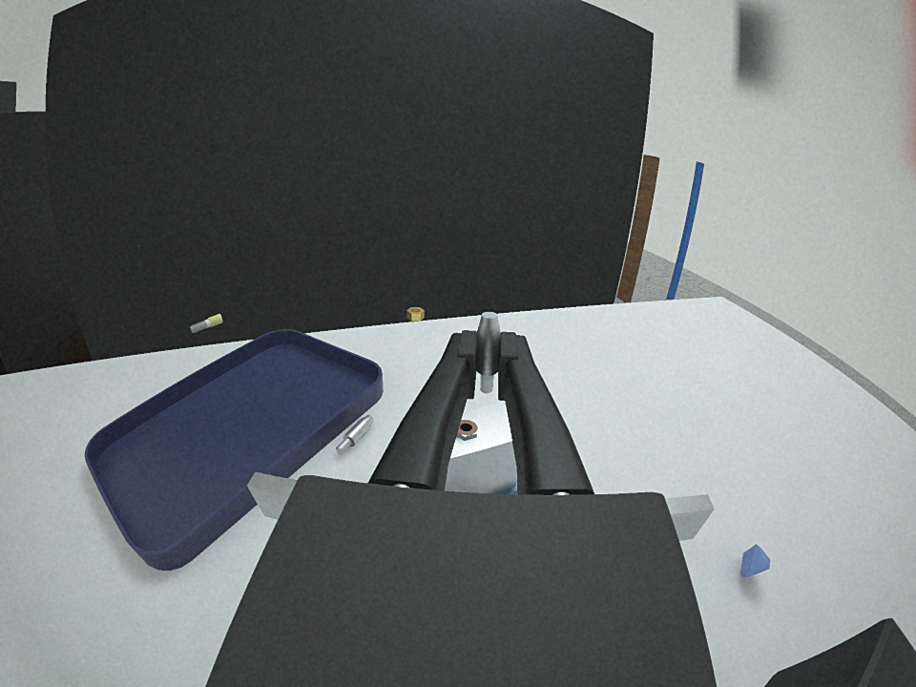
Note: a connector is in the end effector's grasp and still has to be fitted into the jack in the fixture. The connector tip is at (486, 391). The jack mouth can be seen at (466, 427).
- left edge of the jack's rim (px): (459, 426)
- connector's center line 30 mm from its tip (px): (489, 328)
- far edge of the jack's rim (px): (466, 423)
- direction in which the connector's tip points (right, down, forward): [0.01, 0.87, 0.49]
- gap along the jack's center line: 2.13 cm
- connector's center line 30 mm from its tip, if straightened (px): (494, 328)
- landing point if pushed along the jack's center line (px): (481, 427)
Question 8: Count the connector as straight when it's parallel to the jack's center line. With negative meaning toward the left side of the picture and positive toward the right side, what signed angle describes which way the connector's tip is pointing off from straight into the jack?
+4°
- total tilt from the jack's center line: 4°
